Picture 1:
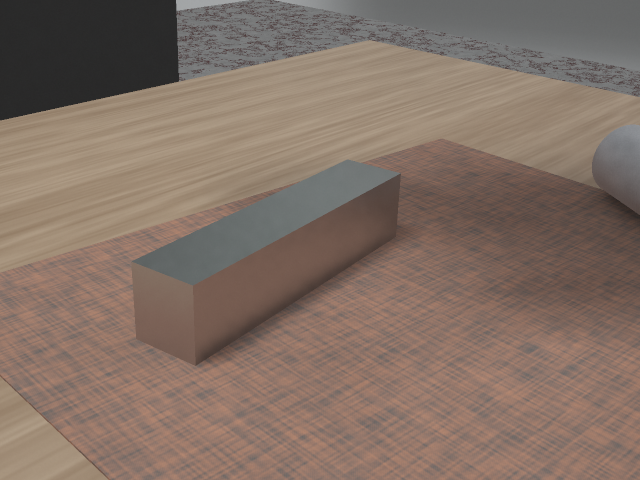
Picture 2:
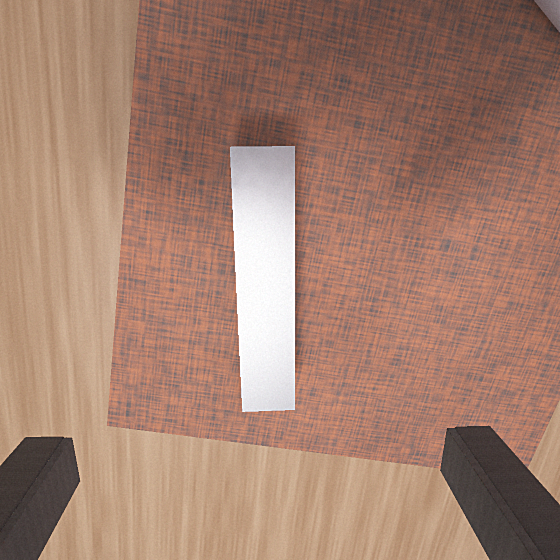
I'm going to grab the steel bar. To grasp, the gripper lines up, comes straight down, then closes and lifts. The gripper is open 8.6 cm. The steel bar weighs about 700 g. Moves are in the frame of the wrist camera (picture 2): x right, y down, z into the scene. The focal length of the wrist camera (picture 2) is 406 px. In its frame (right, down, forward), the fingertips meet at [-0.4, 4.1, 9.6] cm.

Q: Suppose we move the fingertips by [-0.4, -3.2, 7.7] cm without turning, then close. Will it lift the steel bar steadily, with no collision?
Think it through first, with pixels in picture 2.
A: Open fingertips: [158, 302] and [361, 299]
Their height above the table: 3.6 cm
Way in: clear.
Between the pads: nothing. They close 0.8 cm short of it.
Answer: No.

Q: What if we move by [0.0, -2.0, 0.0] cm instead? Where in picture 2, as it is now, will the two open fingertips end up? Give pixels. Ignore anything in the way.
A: [77, 373] and [442, 367]

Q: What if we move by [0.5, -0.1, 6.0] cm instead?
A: [169, 386] and [392, 381]
